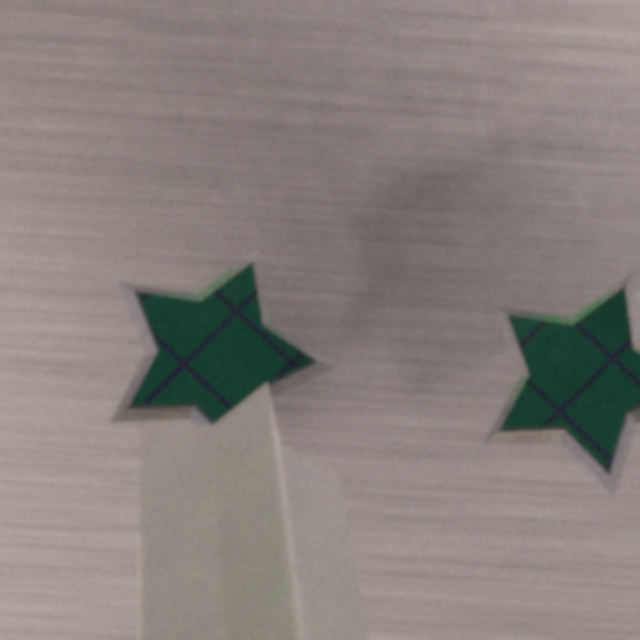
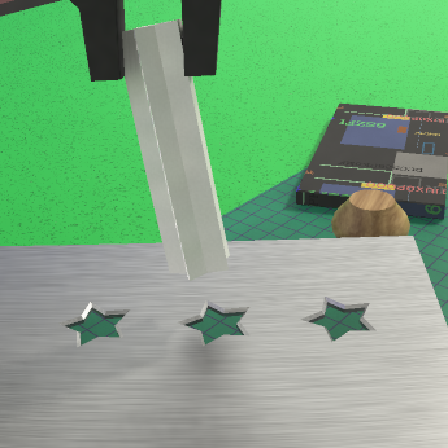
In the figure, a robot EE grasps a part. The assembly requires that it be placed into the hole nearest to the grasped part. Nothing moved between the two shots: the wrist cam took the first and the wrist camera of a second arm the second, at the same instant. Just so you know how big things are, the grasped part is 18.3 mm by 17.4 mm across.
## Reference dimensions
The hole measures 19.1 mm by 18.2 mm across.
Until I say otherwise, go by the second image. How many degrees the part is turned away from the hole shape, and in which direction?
2° counterclockwise
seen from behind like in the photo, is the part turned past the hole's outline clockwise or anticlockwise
anticlockwise
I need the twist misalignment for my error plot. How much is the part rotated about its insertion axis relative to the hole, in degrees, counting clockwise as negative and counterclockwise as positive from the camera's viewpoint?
2°
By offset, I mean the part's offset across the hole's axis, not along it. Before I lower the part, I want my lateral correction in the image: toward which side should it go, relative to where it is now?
The right.
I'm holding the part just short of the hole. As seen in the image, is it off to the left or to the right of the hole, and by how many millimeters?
To the left, 3.0 mm
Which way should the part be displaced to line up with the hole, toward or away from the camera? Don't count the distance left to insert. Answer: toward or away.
toward
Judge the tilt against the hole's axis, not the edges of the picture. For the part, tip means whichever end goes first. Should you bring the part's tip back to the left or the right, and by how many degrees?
The left, 8°
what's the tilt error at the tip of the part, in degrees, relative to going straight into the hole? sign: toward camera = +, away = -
+12°
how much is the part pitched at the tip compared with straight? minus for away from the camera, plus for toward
+12°
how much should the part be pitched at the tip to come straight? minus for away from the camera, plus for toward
-12°
